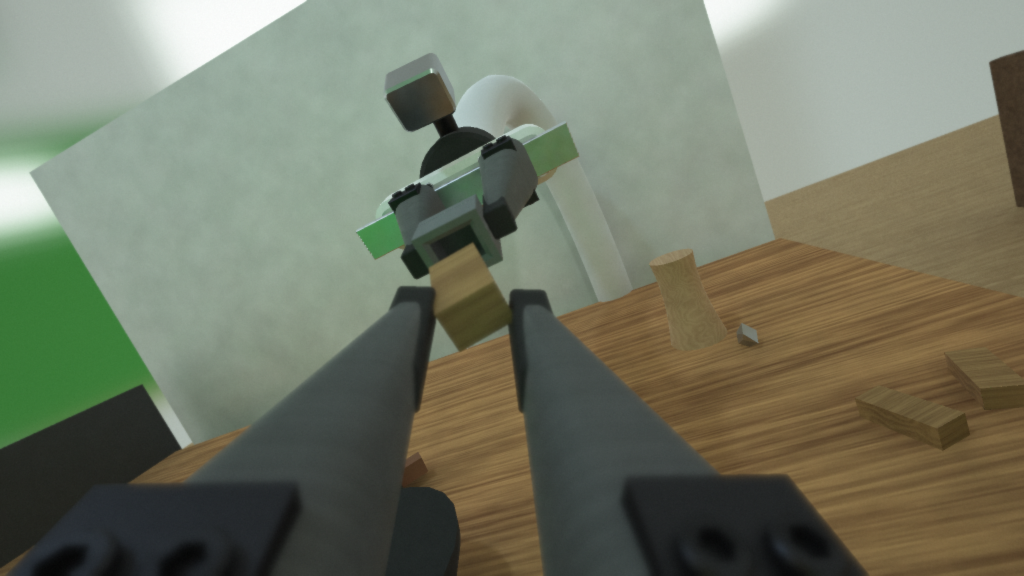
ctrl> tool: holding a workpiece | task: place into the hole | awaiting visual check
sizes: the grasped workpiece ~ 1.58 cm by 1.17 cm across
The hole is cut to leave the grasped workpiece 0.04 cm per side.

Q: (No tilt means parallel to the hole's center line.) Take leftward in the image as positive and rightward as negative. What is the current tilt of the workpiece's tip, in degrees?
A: 7.6°
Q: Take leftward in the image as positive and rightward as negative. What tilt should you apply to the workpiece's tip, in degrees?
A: -7.6°
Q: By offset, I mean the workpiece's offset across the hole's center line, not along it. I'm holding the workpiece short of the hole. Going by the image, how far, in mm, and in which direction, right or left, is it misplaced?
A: 1.6 mm, right
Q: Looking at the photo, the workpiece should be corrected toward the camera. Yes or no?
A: No
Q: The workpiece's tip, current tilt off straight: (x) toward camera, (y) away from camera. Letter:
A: y
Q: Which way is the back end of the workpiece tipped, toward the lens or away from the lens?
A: Toward the lens
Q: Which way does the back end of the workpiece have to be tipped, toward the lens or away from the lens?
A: Away from the lens
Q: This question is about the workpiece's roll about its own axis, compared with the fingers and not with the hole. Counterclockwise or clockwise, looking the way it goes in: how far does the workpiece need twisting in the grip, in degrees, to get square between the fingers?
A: clockwise, 30.7 degrees
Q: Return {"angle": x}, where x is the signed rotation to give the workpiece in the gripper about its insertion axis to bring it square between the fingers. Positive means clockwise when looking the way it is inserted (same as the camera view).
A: {"angle": 30.7}
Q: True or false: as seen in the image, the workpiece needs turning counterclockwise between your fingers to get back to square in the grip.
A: False
